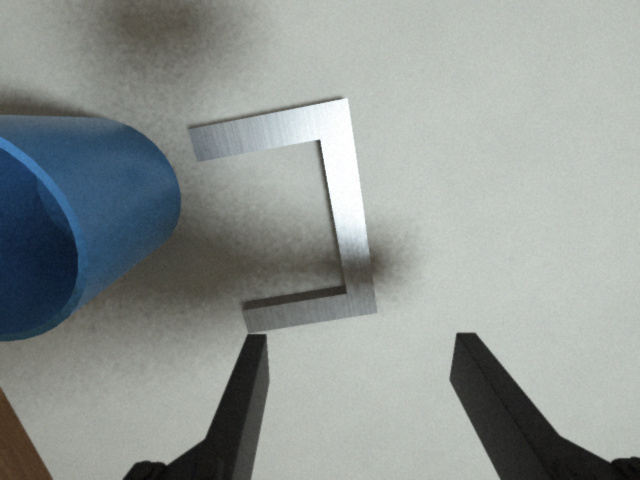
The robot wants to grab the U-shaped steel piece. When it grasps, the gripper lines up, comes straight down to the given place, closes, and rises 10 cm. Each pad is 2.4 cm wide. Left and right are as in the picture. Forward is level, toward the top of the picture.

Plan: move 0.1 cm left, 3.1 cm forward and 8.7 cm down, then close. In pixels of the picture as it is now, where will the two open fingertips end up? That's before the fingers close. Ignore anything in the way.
(283, 223) and (404, 223)

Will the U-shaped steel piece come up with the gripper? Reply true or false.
true

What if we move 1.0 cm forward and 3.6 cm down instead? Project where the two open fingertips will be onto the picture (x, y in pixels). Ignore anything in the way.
(277, 294) and (427, 293)

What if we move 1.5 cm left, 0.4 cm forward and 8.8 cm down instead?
(264, 263) and (379, 262)

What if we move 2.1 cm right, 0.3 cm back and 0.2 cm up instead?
(319, 367) and (505, 366)

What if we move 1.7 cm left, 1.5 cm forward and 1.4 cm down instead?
(231, 308) and (404, 307)

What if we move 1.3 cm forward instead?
(266, 331) and (457, 329)

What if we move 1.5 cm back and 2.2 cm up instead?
(261, 434) and (470, 433)

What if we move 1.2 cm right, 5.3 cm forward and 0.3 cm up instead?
(294, 237) and (510, 236)
